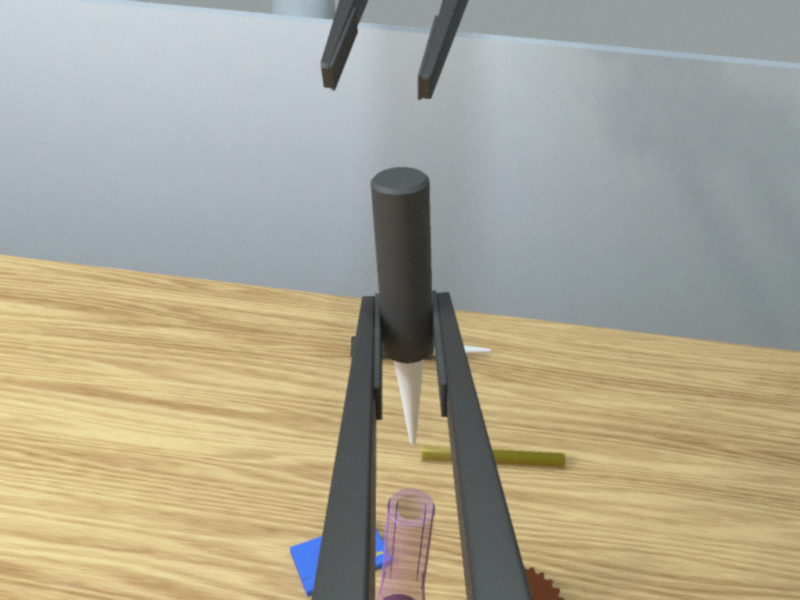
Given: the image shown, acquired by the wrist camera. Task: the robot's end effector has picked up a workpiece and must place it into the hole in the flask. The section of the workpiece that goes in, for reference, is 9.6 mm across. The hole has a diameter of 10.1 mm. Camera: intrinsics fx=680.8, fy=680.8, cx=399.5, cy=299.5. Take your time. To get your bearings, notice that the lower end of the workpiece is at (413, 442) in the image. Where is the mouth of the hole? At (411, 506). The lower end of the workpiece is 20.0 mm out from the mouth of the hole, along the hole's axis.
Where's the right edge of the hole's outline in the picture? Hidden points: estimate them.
(426, 508)

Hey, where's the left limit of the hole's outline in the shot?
(396, 505)

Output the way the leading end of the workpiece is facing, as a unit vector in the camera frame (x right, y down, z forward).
[0.05, 0.82, 0.57]

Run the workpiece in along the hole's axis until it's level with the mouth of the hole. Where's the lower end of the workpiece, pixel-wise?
(408, 483)

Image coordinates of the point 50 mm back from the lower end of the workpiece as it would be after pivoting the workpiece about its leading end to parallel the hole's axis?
(425, 318)

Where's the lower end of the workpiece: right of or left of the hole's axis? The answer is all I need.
Left

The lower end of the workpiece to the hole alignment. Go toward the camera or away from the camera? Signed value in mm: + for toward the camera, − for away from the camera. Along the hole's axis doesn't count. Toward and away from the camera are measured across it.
10

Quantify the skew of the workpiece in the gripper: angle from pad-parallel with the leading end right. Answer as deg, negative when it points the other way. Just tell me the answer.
0

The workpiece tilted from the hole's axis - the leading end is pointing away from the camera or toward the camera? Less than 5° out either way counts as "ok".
ok
